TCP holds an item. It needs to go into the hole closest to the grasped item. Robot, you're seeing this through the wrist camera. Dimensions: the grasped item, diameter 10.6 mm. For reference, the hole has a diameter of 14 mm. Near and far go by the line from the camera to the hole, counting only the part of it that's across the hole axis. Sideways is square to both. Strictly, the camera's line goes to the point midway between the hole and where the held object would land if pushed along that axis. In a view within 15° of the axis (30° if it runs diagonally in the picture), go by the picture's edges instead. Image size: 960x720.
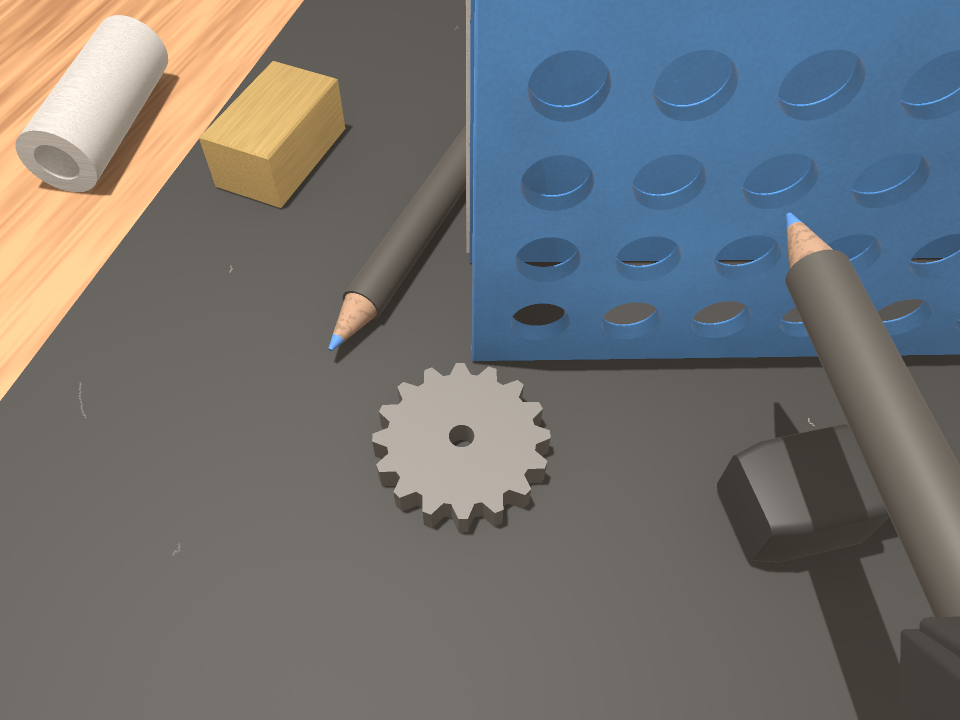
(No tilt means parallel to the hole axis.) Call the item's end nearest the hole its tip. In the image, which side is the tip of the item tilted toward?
Left

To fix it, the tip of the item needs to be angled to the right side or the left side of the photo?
It needs to be angled to the right side.

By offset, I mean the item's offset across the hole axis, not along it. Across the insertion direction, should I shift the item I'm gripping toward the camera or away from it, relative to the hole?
I should shift it away from the camera.

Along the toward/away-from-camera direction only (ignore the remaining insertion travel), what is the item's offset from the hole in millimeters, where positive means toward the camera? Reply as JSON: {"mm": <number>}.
{"mm": 2}

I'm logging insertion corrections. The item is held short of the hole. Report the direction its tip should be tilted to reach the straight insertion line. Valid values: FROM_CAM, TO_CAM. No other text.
TO_CAM

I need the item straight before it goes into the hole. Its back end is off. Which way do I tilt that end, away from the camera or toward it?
Away from the camera.
